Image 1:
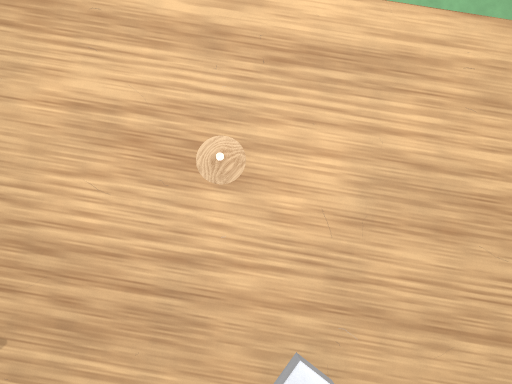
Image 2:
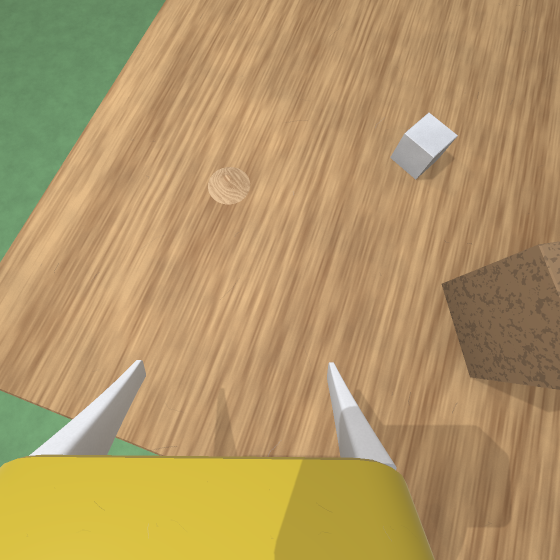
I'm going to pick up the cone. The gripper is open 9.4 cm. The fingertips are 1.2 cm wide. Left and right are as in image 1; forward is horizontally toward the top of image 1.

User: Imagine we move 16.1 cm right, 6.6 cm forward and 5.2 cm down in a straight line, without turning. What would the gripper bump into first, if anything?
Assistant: Nothing
